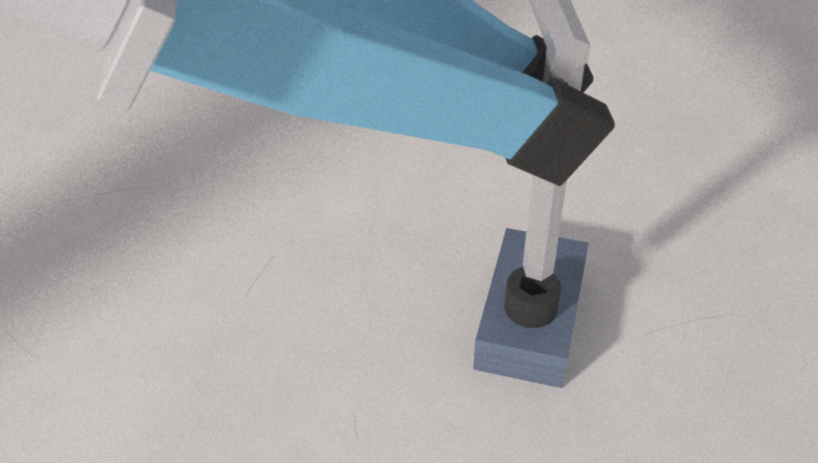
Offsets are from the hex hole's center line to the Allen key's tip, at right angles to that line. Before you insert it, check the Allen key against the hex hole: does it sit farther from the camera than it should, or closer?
Closer
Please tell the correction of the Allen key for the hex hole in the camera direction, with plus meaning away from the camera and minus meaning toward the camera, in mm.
+1 mm
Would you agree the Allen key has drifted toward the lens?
Yes
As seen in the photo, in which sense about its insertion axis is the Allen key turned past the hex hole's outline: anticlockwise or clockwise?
anticlockwise
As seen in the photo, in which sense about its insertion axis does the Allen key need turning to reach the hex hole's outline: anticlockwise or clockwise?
clockwise
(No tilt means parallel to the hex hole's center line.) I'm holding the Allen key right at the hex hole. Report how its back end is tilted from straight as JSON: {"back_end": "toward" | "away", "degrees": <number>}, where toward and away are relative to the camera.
{"back_end": "toward", "degrees": 3}
